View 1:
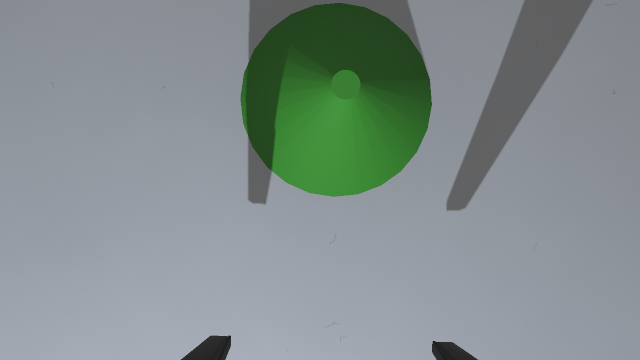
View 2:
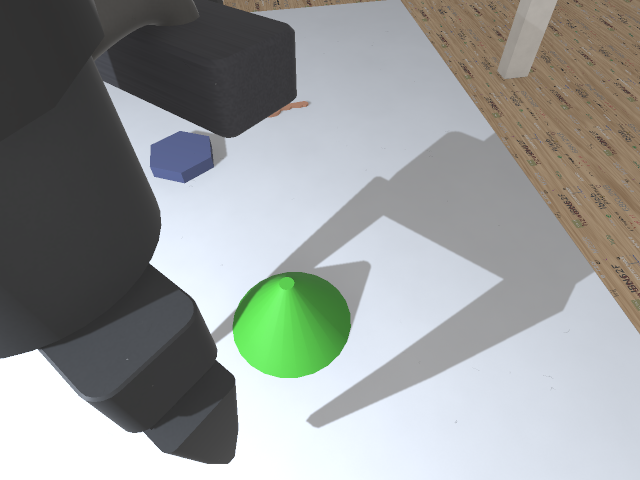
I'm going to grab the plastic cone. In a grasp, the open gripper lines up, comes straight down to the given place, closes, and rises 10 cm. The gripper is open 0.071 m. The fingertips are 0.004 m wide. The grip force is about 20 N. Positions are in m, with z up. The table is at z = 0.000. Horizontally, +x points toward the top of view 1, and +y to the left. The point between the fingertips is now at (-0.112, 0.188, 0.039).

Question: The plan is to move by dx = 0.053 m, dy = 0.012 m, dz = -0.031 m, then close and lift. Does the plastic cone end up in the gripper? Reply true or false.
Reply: false

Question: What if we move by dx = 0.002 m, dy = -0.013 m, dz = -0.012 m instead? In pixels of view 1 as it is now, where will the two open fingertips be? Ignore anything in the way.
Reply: (272, 321) and (457, 326)

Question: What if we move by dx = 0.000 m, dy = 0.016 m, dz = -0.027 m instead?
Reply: (205, 311) and (375, 316)
